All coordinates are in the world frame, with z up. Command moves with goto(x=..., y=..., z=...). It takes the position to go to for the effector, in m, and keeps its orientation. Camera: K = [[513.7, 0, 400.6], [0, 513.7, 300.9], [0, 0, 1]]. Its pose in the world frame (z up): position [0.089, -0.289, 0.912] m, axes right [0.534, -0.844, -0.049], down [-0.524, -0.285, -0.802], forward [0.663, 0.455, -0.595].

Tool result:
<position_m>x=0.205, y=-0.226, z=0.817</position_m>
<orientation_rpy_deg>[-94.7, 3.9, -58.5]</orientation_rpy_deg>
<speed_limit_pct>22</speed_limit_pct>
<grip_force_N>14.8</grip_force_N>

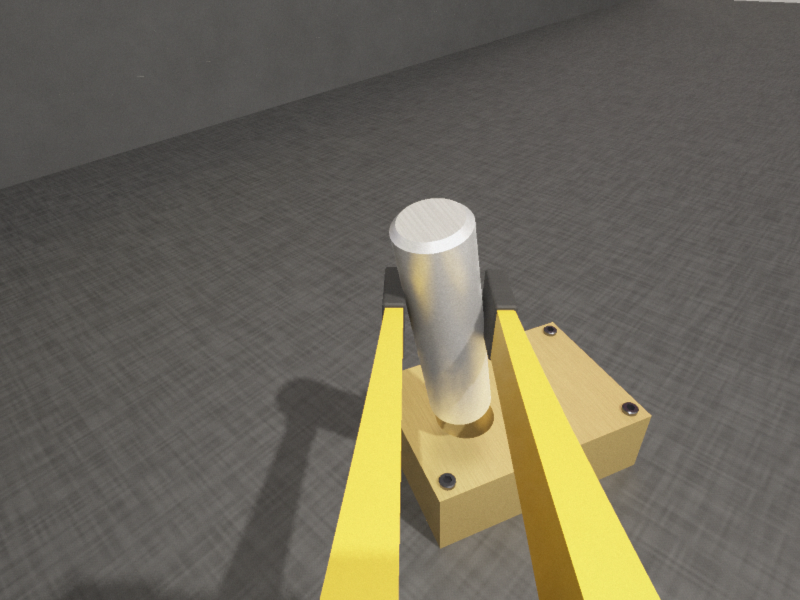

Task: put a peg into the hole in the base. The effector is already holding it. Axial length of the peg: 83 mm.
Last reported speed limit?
22%
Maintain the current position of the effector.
goto(x=0.205, y=-0.226, z=0.817)
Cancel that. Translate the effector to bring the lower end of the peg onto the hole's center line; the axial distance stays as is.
goto(x=0.210, y=-0.226, z=0.817)
